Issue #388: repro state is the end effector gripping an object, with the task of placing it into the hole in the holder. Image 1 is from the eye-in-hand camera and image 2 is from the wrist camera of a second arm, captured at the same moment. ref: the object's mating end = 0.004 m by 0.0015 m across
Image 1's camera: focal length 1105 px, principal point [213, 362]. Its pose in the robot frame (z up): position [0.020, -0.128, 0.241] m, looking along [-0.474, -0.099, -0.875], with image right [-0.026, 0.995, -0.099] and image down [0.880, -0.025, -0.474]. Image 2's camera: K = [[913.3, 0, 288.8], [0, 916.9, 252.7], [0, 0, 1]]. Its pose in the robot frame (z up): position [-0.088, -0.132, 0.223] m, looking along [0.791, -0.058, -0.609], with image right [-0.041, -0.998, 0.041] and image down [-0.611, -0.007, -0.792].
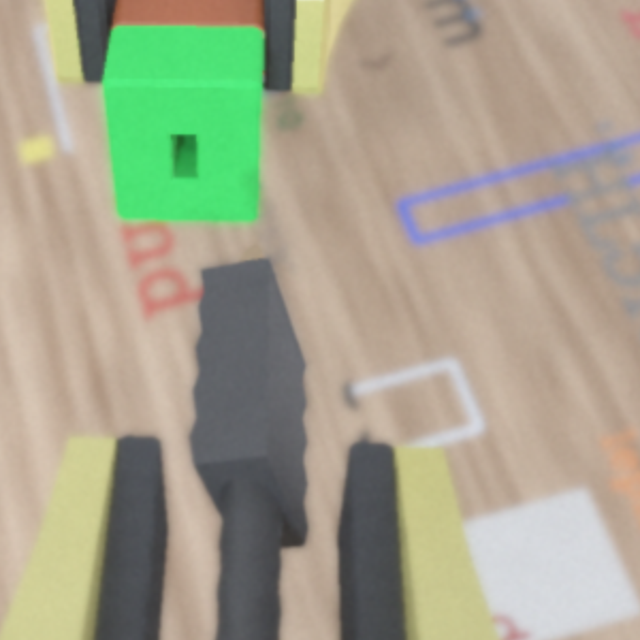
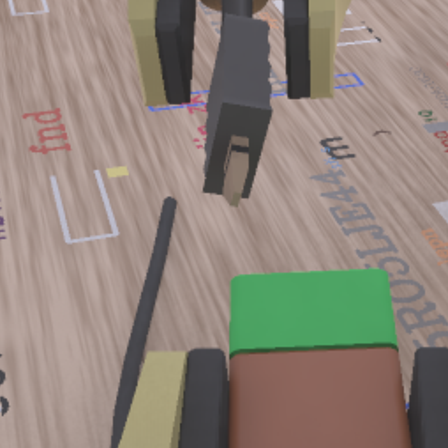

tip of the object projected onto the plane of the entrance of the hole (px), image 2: [234, 311]

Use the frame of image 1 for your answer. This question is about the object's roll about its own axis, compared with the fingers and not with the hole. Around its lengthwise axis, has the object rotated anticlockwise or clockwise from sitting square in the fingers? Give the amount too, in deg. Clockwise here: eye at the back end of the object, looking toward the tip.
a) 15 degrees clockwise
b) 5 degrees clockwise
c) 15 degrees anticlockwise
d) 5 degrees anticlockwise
c
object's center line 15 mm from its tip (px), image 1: [253, 433]

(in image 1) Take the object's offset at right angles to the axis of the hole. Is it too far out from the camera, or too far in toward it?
Too far in toward the camera, 2.6 mm.

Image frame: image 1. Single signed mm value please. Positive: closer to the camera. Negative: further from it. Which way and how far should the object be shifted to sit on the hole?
-2.6

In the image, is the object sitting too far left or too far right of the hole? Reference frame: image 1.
Right

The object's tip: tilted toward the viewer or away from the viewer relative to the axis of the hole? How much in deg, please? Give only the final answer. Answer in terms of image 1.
1 degree toward
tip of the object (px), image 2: [235, 199]
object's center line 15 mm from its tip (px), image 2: [236, 91]
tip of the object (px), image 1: [257, 252]
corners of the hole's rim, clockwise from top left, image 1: [170, 136], [196, 136], [197, 180], [173, 179]
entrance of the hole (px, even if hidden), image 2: [310, 325]
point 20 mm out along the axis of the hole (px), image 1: [166, 359]

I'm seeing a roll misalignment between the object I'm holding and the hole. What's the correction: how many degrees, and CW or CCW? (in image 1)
15° CW

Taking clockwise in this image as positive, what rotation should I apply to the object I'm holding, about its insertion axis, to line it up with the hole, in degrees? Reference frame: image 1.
+15°
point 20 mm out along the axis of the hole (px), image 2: [299, 154]
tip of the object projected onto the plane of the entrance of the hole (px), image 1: [260, 136]
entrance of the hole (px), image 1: [184, 158]

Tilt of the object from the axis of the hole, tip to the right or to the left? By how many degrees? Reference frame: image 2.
0 degrees
